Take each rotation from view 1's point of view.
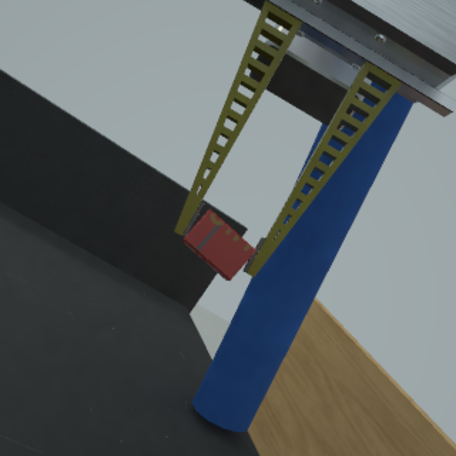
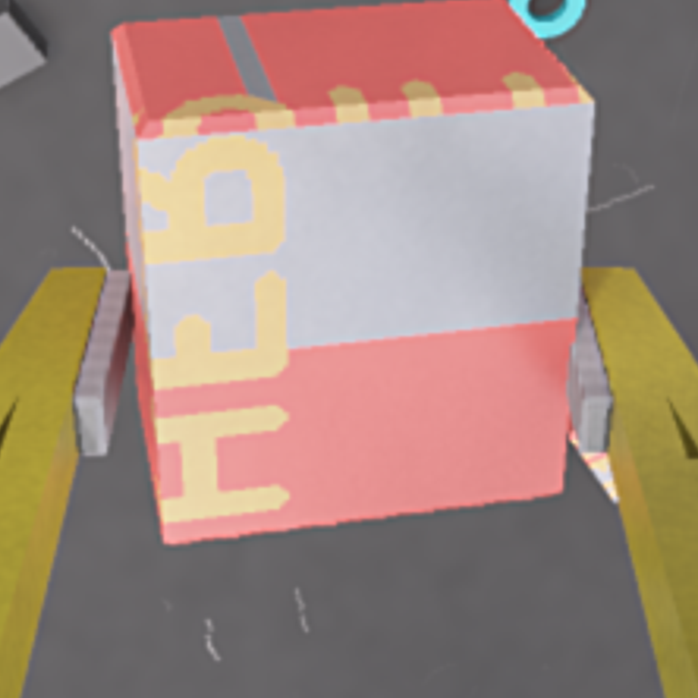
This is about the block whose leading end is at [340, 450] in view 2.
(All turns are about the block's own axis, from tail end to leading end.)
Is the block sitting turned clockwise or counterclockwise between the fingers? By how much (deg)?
Clockwise, 12°
